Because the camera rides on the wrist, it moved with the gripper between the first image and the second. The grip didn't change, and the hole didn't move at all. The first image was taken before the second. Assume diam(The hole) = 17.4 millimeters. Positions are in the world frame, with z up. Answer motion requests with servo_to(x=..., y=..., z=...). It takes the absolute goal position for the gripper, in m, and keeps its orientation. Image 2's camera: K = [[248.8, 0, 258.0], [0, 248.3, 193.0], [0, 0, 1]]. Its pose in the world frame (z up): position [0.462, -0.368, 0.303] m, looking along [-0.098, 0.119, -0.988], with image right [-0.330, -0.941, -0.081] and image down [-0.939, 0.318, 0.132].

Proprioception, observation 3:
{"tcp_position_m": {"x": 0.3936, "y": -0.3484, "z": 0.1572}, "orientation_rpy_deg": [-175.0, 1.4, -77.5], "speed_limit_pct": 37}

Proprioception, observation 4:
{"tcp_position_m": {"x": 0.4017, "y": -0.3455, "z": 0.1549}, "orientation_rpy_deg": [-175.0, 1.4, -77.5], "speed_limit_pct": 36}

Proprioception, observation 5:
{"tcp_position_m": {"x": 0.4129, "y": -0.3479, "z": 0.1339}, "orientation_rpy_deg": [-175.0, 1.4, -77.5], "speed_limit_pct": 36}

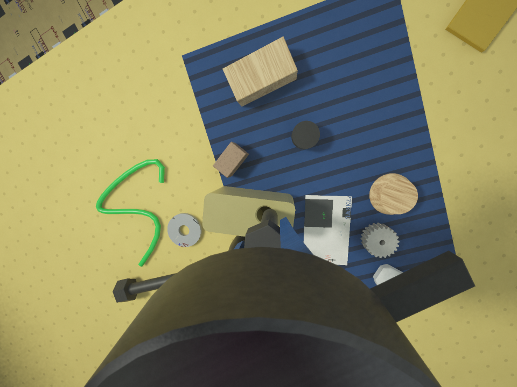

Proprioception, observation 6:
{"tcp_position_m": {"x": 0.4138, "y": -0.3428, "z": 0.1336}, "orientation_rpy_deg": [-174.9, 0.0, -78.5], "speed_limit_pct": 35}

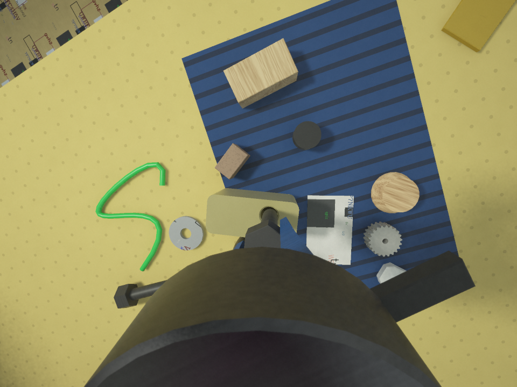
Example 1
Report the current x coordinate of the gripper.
0.4138 m
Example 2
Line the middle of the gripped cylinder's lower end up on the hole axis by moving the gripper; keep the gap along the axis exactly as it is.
servo_to(x=0.4140, y=-0.3416, z=0.1336)
